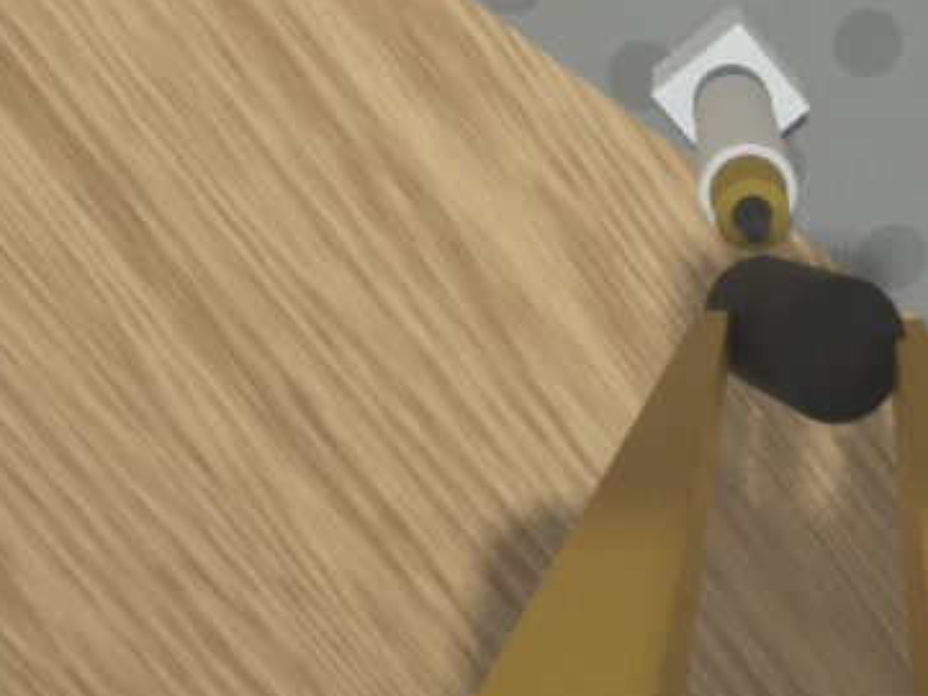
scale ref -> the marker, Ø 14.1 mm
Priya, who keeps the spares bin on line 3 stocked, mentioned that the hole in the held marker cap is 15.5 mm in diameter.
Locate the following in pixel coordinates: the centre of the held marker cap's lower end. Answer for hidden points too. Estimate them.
[761, 318]
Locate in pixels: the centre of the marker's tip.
[755, 231]
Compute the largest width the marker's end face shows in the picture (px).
26
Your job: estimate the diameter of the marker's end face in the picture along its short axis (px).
25
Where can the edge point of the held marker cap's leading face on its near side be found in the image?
[747, 257]
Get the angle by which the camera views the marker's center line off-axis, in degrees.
18
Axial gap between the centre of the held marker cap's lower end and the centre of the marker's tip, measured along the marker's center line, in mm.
26.4 mm
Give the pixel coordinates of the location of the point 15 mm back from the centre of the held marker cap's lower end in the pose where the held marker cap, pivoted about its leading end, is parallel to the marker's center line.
[768, 361]
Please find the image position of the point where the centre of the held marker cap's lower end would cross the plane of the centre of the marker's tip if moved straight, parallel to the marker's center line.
[751, 257]
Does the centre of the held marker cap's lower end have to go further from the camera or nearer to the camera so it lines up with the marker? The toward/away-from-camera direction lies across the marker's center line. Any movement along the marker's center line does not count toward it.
Nearer
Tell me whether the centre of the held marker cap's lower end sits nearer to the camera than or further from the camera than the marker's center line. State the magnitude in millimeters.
4.1 mm further
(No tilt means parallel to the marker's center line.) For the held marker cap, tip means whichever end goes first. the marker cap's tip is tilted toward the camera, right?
no
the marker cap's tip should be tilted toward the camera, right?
yes
